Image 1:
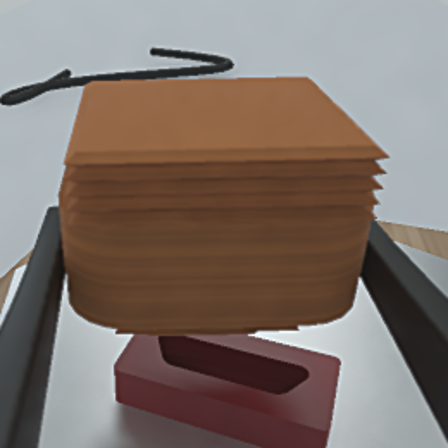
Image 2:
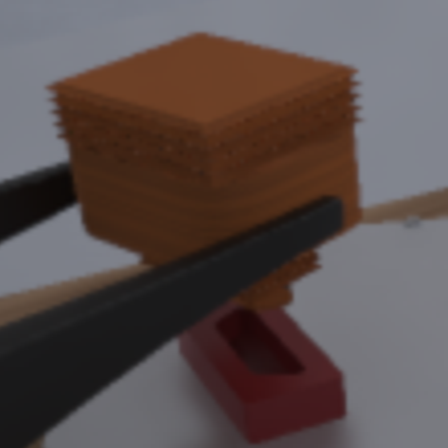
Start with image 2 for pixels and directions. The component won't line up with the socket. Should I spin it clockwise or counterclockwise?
Spin it 23° clockwise.
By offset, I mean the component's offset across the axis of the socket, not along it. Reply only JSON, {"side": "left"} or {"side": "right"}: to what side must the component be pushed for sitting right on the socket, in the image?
{"side": "right"}
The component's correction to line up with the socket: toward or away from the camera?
Toward
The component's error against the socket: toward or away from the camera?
Away
